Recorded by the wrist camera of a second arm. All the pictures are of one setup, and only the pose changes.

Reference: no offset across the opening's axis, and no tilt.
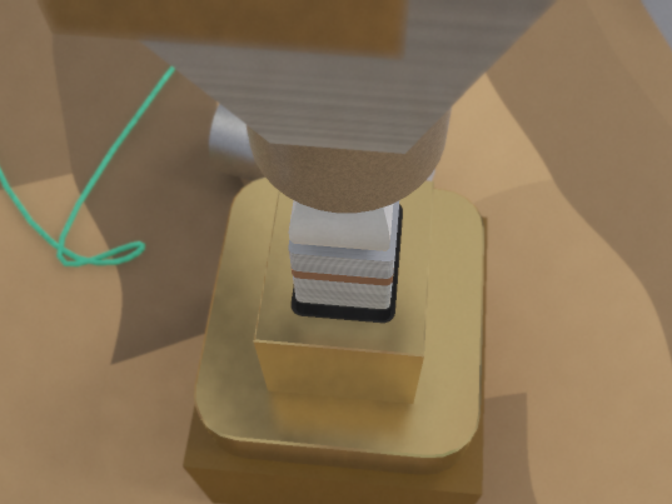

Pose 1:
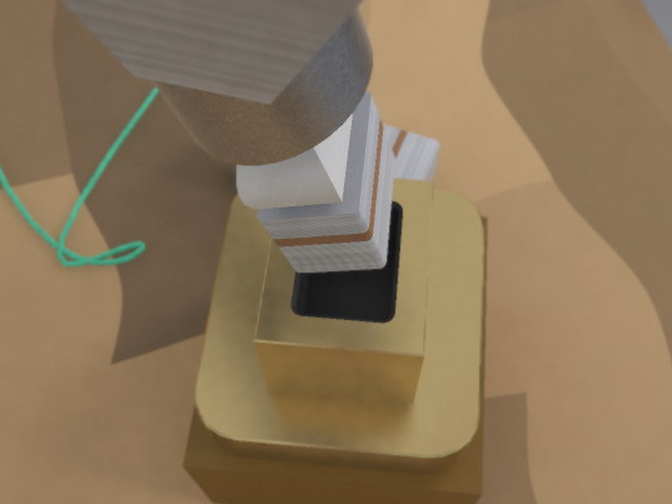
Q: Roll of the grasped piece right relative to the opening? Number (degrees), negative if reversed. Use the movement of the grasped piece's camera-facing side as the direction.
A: 0
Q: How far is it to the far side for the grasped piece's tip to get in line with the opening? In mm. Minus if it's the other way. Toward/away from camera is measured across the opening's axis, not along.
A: -5.3
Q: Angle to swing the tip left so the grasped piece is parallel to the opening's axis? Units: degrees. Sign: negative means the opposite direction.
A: 16
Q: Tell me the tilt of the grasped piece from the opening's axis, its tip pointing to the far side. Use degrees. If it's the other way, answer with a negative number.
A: -2
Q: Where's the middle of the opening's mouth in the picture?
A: (348, 256)
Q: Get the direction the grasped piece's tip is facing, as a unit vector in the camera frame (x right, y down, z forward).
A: [0.27, 0.45, 0.85]

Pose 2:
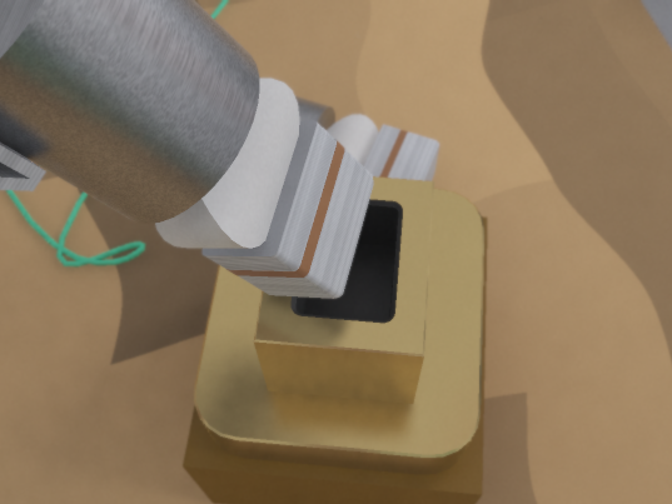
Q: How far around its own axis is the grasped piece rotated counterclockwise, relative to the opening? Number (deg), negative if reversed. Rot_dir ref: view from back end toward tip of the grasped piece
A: -12
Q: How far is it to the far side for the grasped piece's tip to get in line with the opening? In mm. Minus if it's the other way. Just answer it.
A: -0.6
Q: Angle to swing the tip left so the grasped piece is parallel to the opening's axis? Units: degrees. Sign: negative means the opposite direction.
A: 33
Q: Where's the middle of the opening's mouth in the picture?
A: (348, 256)
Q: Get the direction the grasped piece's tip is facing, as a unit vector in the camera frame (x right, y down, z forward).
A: [0.54, 0.37, 0.76]

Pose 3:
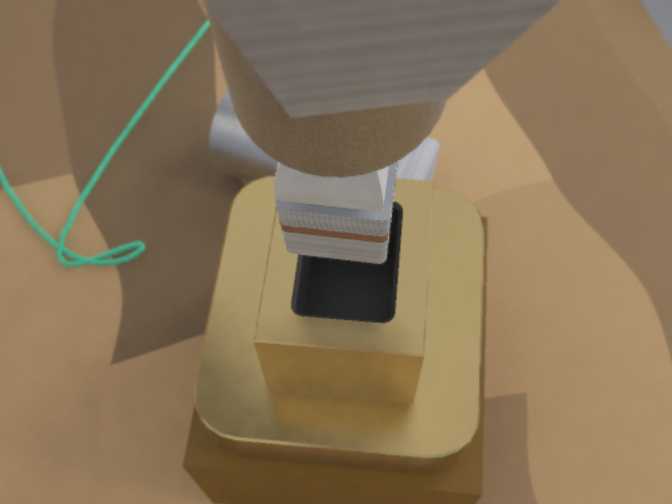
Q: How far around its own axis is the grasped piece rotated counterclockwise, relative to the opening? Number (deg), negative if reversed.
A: -2
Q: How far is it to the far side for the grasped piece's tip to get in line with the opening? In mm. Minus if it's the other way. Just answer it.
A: -4.2
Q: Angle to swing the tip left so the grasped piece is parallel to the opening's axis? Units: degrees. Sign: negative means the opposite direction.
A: 1
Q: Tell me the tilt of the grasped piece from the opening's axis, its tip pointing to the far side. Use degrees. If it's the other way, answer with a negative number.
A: 8
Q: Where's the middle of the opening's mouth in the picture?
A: (348, 256)
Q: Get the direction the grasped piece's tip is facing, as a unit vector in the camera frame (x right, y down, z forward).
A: [0.00, 0.31, 0.95]

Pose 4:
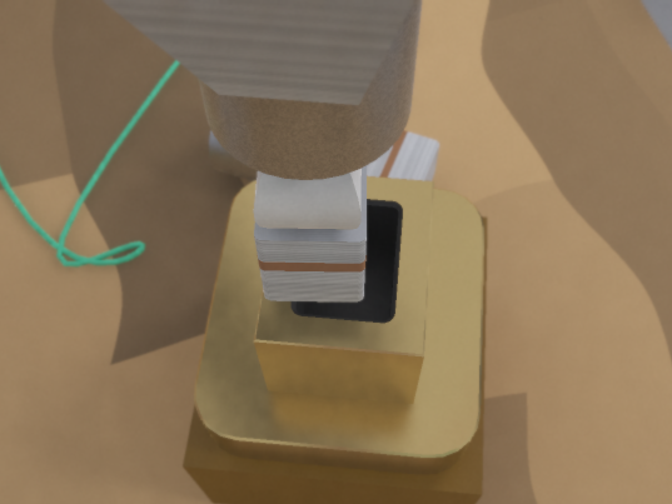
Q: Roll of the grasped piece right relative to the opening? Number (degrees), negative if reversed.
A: 5
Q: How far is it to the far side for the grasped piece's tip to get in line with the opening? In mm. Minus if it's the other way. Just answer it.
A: 2.2
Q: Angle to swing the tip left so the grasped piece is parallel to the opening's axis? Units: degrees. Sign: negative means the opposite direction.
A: -1
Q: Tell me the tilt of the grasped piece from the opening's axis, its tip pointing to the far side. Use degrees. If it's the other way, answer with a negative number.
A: -5
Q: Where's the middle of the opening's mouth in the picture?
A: (348, 256)
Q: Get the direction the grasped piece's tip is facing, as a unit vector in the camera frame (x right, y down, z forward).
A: [-0.01, 0.52, 0.86]

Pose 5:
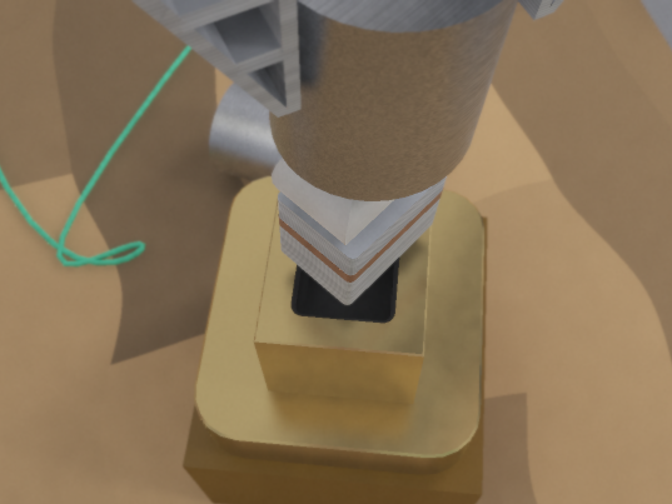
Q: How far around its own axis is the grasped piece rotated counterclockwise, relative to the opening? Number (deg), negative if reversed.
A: -37
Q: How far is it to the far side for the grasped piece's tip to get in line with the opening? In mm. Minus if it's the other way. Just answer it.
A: -1.6
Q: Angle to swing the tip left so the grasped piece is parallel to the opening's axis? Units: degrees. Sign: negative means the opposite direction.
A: -3
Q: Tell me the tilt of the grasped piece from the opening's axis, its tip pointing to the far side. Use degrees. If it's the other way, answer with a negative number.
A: 2
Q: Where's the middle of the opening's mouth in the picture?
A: (348, 256)
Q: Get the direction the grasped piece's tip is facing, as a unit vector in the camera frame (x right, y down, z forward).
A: [-0.06, 0.42, 0.91]

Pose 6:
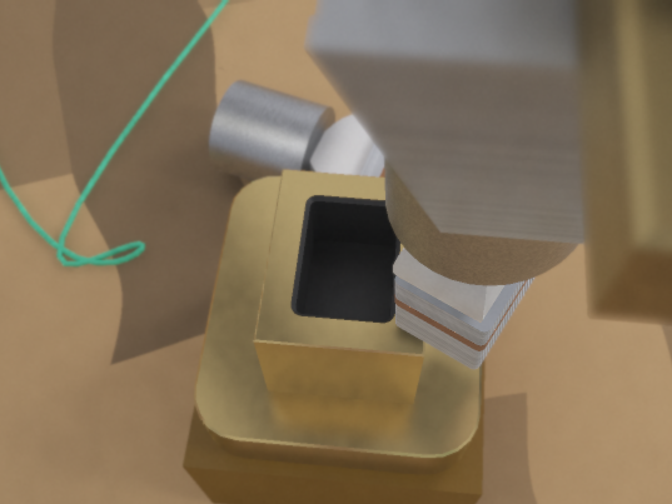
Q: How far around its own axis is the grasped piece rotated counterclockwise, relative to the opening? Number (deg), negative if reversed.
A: -28
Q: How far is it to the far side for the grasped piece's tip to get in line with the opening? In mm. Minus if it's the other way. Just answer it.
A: 7.1
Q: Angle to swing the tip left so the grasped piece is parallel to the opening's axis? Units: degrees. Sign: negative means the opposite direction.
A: 3
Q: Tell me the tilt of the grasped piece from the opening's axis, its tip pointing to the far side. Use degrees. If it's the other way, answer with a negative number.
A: 2
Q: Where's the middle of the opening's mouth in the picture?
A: (348, 256)
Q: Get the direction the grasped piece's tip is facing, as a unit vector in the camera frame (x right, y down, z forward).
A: [0.05, 0.41, 0.91]
